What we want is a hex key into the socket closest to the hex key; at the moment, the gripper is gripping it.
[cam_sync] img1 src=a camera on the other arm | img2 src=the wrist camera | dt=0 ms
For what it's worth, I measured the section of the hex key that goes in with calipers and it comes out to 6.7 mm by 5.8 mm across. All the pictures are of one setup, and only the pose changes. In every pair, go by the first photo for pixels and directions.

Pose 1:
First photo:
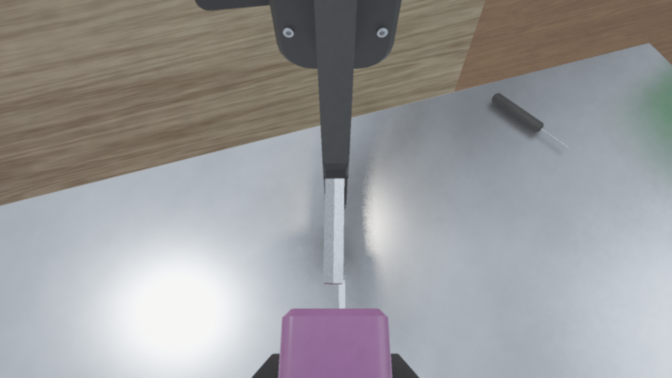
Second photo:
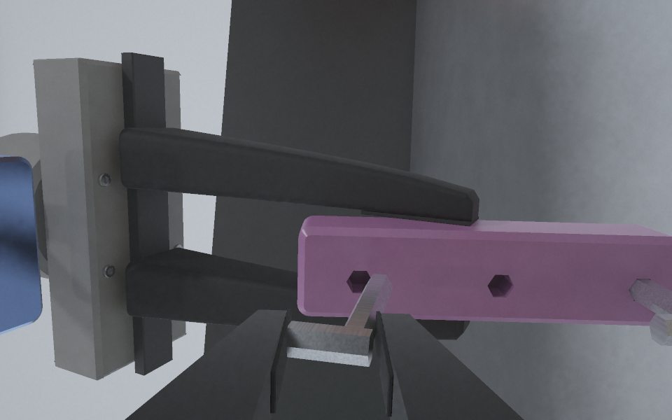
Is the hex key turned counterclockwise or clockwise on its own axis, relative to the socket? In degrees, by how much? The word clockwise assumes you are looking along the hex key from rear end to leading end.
Counterclockwise, 1°
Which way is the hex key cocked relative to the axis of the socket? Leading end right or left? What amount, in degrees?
Left, 1°
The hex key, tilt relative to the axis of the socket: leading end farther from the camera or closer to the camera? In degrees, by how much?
Farther, 13°
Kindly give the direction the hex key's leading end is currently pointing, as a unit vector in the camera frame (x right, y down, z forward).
[-0.01, 0.97, -0.23]
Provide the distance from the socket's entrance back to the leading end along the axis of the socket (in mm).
9.4 mm

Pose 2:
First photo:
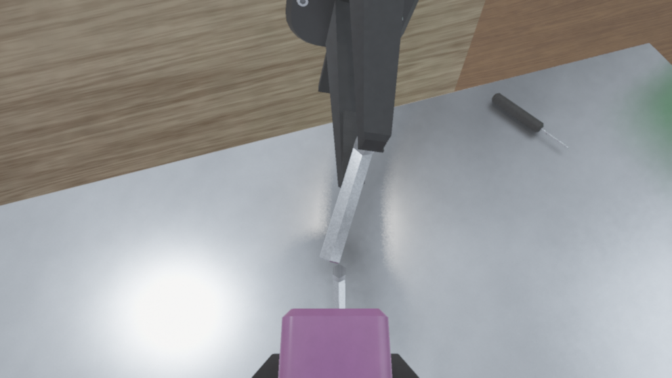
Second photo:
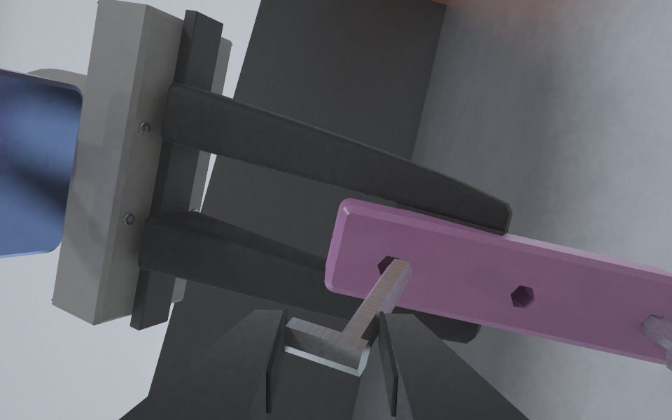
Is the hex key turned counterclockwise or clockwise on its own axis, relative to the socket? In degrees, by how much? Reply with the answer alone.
Counterclockwise, 6°
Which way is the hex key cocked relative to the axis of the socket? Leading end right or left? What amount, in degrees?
Left, 17°
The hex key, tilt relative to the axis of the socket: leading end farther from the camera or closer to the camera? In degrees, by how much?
Farther, 20°
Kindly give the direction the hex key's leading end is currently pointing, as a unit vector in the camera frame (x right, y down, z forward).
[-0.30, 0.95, -0.09]
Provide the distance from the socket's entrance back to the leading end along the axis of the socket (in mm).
15.3 mm

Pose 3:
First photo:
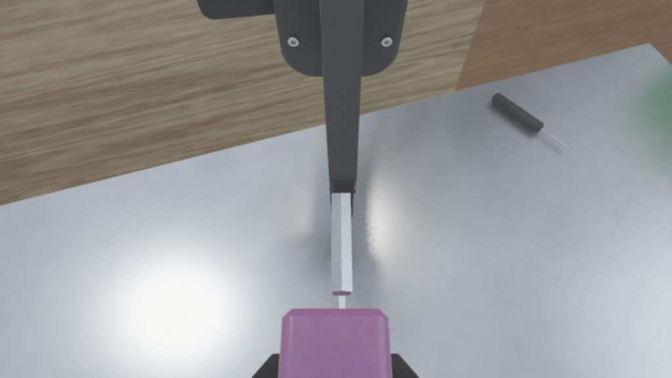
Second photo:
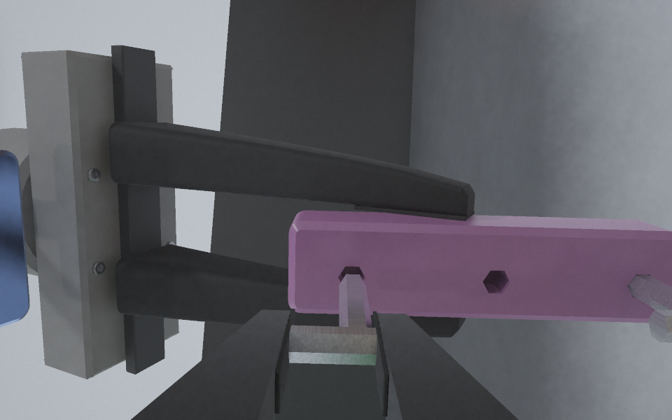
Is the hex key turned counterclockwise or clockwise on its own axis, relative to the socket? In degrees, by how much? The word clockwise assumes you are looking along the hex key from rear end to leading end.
0°
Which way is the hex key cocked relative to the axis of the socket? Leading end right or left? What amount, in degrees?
0°
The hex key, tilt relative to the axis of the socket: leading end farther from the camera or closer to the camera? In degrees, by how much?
0°
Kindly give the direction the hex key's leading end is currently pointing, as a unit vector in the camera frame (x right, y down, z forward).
[0.00, 0.90, -0.43]
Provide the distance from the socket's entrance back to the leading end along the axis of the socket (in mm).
5.8 mm

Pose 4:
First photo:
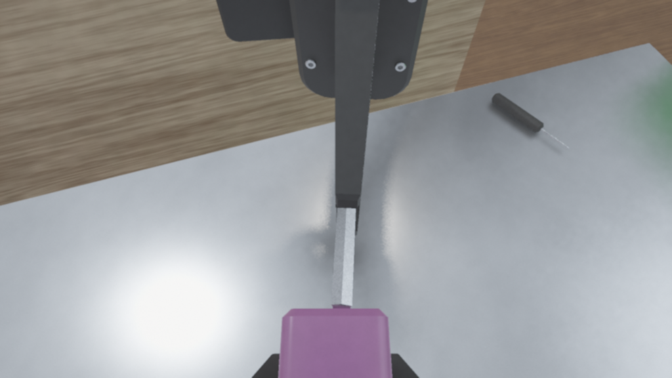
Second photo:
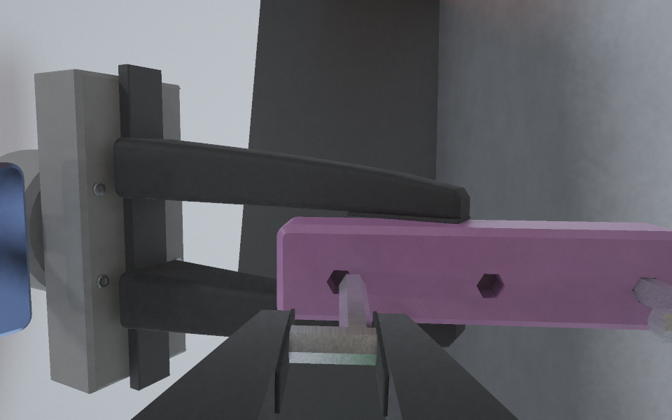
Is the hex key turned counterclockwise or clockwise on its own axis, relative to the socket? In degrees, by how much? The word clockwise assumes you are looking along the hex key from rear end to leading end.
Clockwise, 1°
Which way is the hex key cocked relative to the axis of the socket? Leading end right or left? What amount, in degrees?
Left, 4°
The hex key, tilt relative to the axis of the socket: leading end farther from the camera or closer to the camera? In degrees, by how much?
Closer, 3°
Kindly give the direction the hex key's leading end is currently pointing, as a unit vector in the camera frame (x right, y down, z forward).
[-0.06, 0.87, -0.49]
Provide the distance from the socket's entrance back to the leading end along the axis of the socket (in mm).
2.6 mm

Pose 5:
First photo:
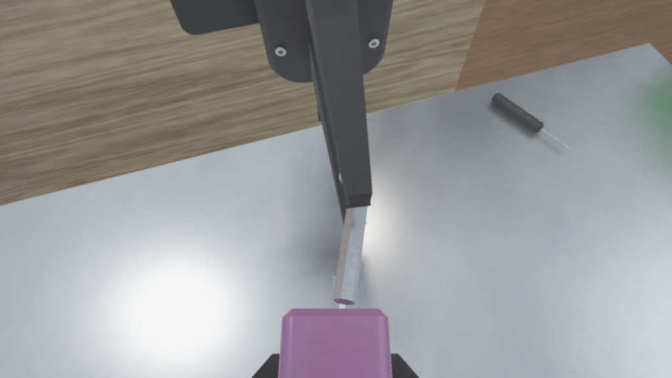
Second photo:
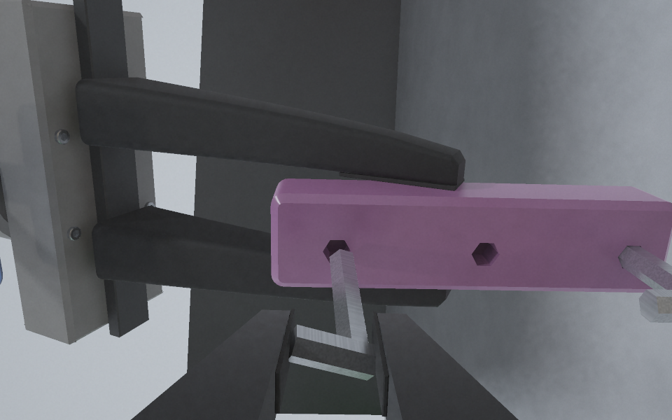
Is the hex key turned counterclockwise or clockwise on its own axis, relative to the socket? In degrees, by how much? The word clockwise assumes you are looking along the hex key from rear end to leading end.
Clockwise, 18°
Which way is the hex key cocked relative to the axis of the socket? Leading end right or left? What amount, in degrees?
Left, 9°
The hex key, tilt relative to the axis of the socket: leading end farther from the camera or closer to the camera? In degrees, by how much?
Closer, 3°
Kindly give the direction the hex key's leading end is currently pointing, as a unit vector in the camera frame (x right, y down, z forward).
[-0.15, 0.87, -0.46]
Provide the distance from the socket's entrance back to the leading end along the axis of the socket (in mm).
3.7 mm
